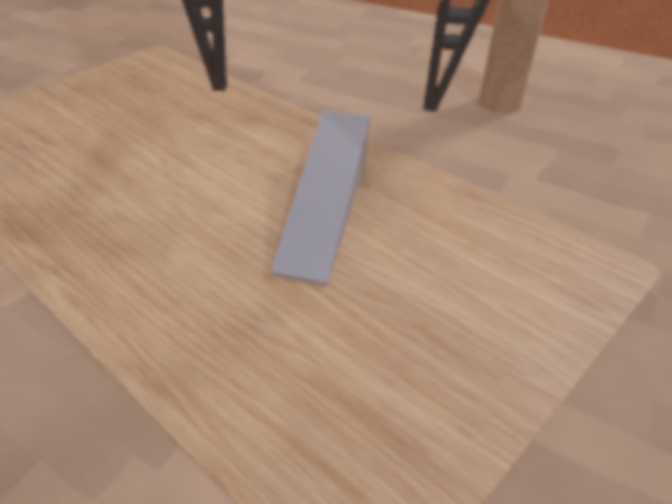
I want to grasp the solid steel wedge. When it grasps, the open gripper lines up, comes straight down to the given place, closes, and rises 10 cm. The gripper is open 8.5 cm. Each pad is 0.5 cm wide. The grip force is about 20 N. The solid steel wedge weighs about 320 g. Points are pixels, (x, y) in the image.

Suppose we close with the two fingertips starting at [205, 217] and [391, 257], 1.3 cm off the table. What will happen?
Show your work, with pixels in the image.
Way in: clear.
Between the pads: nothing. They close 0.5 cm short of it.
Answer: The fingers miss it, and close on air.
